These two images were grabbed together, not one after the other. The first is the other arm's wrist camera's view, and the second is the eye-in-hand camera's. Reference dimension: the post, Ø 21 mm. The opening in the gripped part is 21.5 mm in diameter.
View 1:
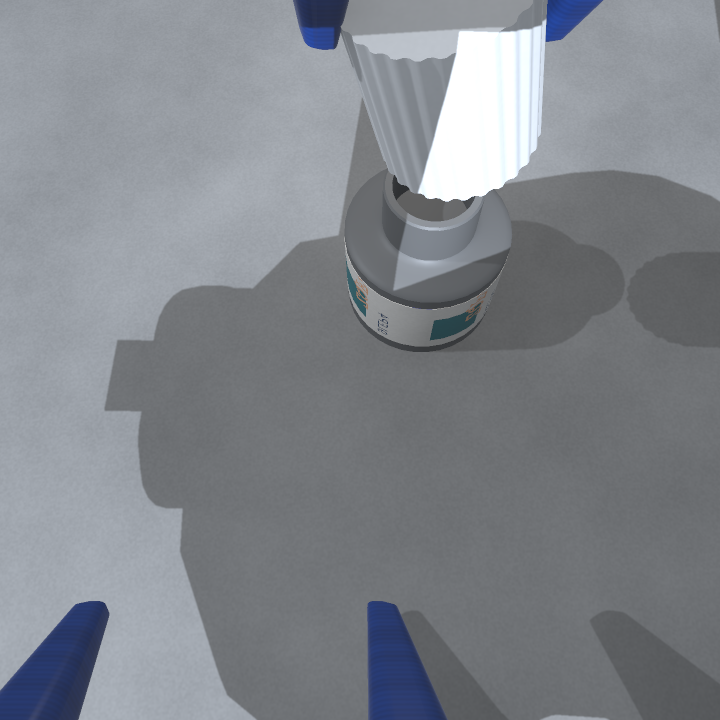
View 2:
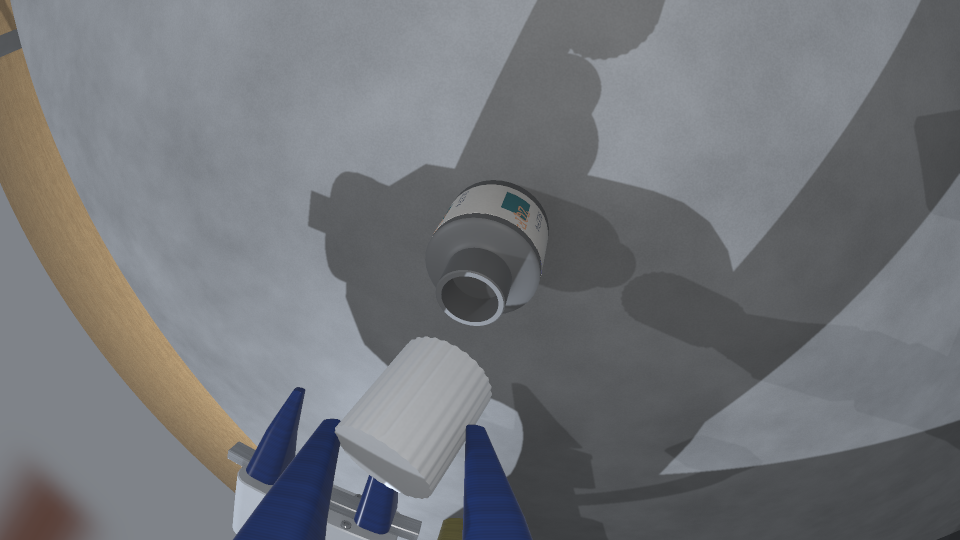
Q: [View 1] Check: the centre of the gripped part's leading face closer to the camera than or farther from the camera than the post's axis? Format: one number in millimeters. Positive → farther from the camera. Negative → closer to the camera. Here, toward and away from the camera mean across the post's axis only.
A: -6.2
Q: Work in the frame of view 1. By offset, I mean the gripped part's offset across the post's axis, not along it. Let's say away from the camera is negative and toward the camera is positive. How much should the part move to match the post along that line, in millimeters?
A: -6.2 mm
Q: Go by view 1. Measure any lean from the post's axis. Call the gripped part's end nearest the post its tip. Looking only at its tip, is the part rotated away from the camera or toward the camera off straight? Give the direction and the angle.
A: Away from the camera, 6°
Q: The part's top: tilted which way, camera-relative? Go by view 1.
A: Toward the camera.
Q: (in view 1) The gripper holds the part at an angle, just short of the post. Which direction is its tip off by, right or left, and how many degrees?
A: Right, 12 degrees
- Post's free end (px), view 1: (434, 185)
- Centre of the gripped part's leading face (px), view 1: (458, 130)
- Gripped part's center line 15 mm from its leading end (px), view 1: (449, 65)
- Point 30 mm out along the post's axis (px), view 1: (452, 68)
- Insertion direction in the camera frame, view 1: [0.01, 0.37, 0.93]
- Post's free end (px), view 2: (469, 300)
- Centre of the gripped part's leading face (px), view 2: (446, 375)
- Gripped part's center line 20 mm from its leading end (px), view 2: (405, 431)
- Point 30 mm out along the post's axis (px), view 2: (439, 377)
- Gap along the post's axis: 23.4 mm
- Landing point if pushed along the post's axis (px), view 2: (468, 317)
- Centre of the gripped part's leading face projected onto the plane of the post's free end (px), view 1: (443, 213)
